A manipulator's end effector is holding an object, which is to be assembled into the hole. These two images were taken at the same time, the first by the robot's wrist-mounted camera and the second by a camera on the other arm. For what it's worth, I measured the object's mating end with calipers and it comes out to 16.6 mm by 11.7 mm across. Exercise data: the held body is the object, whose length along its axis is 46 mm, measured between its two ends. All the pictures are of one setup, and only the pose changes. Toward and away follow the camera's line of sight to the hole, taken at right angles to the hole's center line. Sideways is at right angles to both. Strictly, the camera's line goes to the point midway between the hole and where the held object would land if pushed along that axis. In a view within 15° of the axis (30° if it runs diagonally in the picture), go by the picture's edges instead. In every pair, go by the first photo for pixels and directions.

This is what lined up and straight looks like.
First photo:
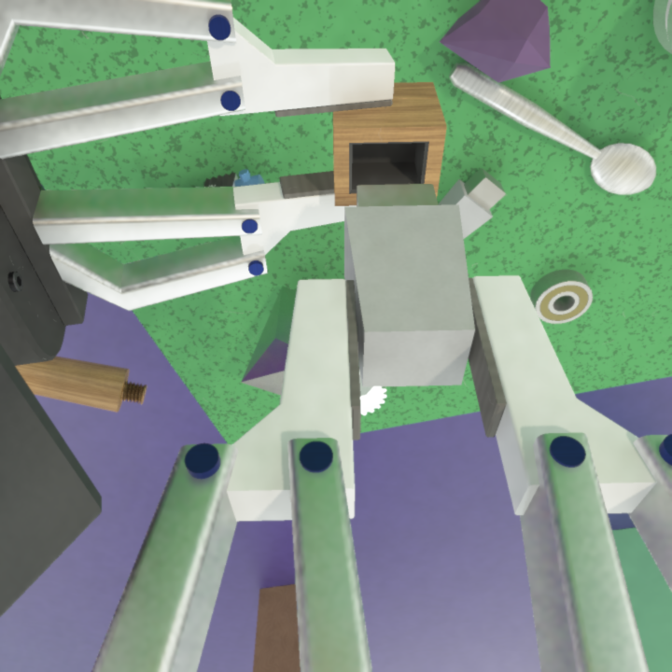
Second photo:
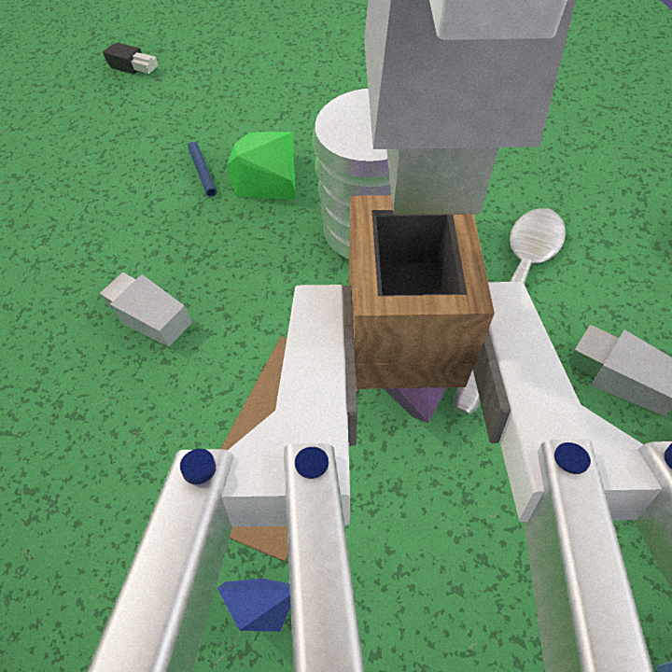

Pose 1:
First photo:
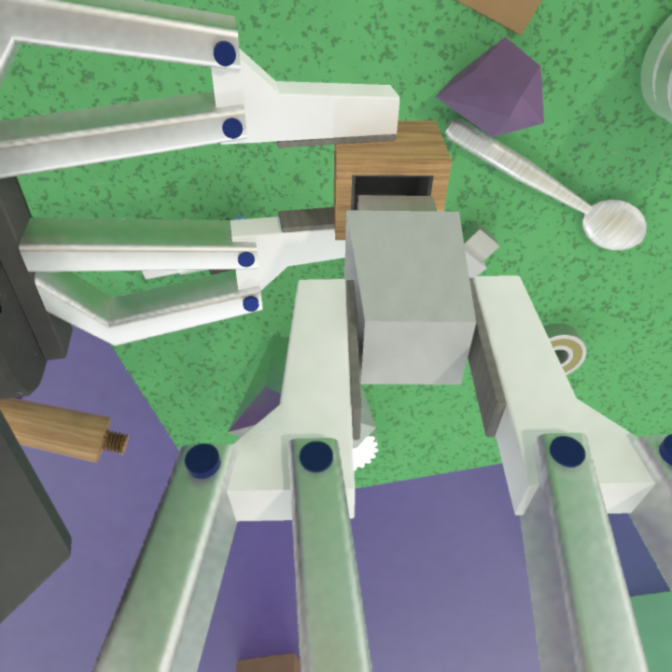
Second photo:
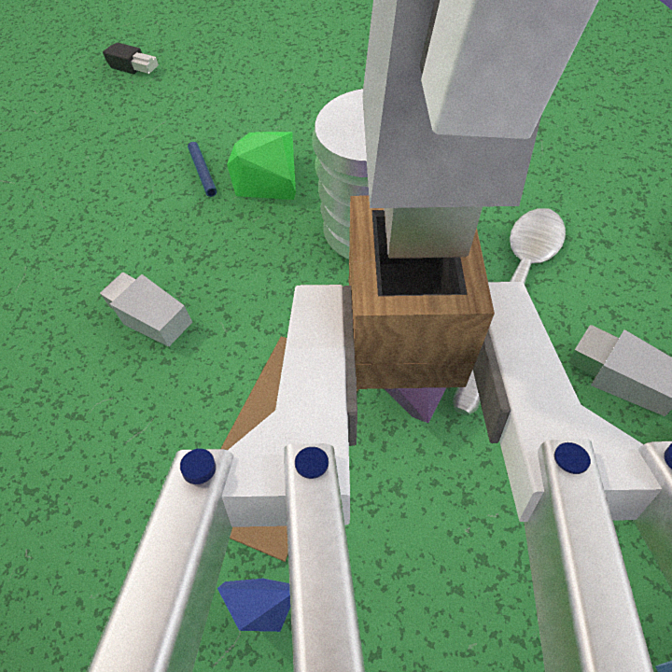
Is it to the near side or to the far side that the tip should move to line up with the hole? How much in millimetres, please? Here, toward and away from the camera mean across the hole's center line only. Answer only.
0.0 mm

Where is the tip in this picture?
(393, 217)

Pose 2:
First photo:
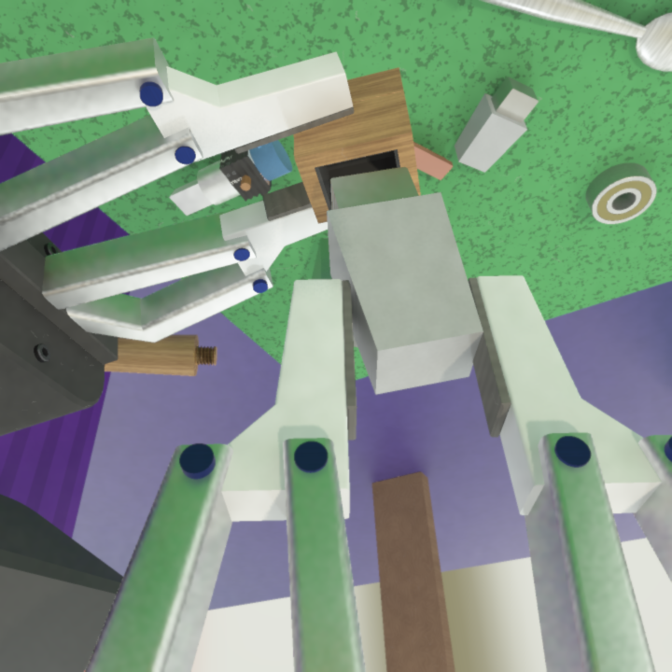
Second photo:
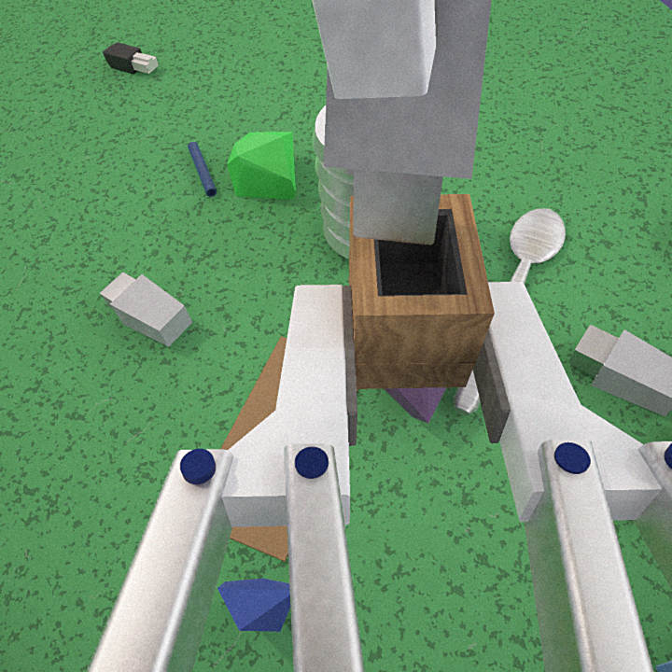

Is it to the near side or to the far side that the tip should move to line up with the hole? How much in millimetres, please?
3.6 mm to the far side

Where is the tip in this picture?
(367, 192)

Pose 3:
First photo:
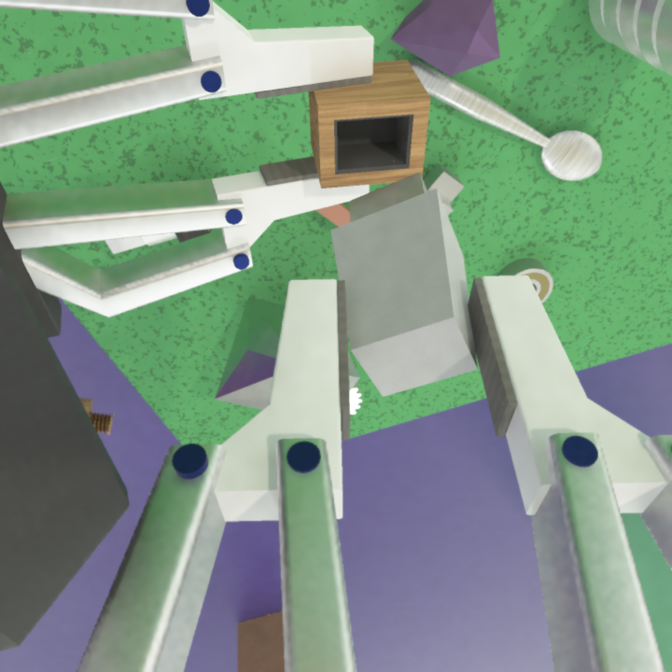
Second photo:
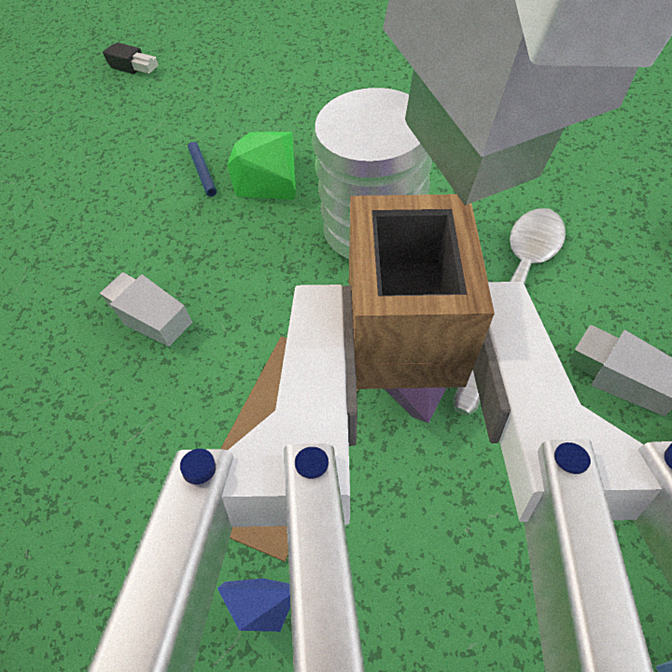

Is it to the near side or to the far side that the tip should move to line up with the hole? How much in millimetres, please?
5.4 mm to the near side

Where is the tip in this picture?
(393, 205)

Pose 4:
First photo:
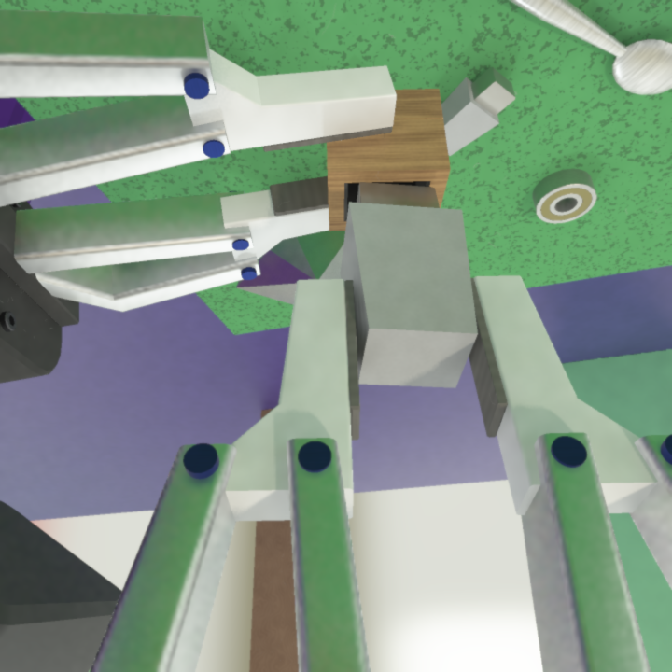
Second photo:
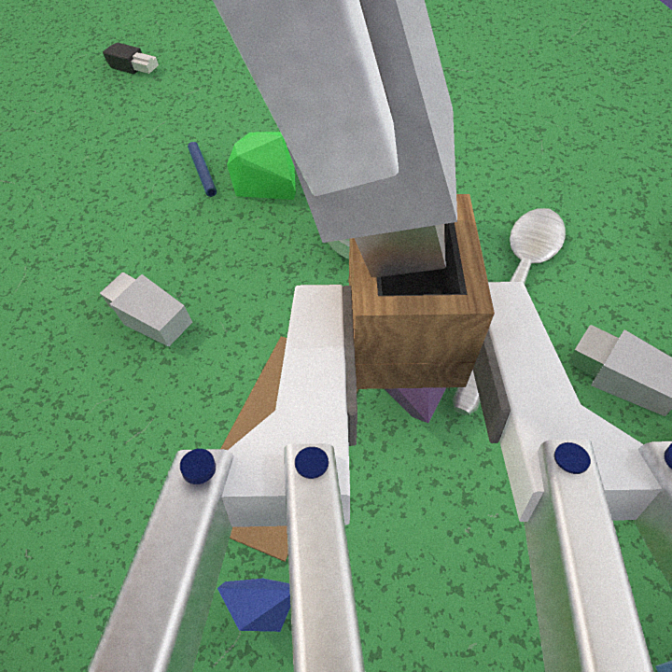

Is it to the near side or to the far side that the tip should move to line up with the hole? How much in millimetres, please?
1.1 mm to the far side

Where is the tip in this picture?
(392, 205)

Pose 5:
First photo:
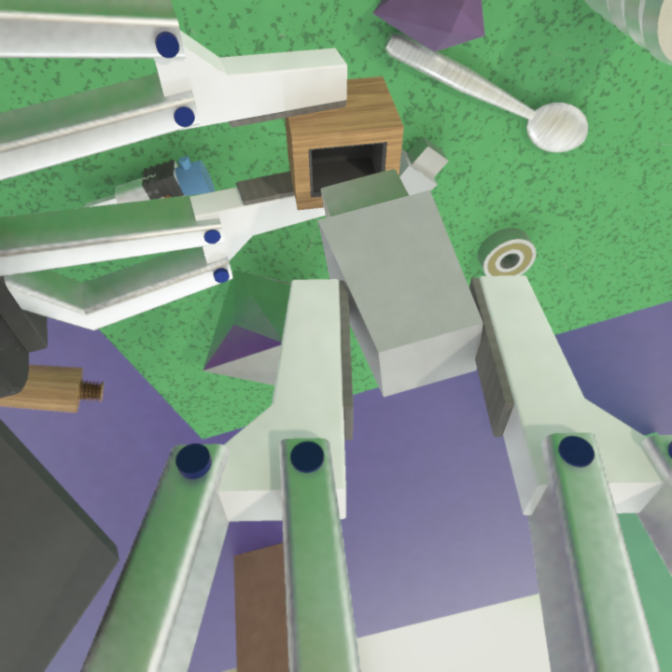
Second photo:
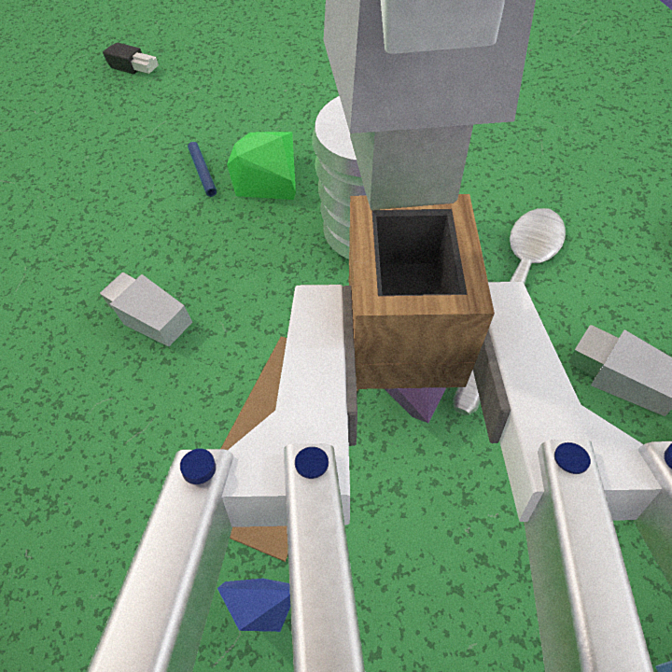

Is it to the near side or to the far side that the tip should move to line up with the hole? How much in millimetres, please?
4.2 mm to the far side

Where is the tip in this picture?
(359, 198)
